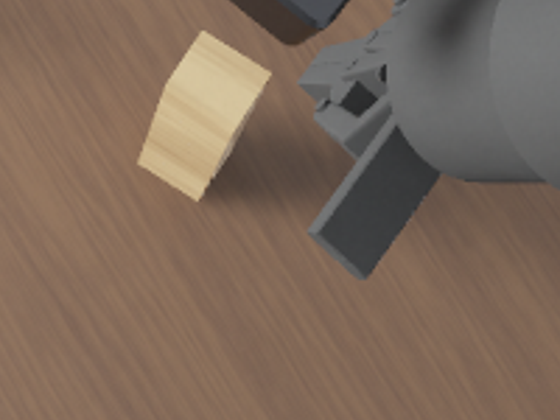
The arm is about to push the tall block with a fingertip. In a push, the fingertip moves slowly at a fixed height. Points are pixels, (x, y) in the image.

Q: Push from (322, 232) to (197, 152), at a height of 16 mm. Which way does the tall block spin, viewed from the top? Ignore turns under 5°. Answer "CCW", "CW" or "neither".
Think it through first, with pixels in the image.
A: In the image, it goes mostly left.
The center of mass is at (200, 121). Projected to the push's height, it's at (188, 147).
The push's line passes through the center of mass.
Pushing left, through the center of mass, slides it with almost no turn.
Answer: neither
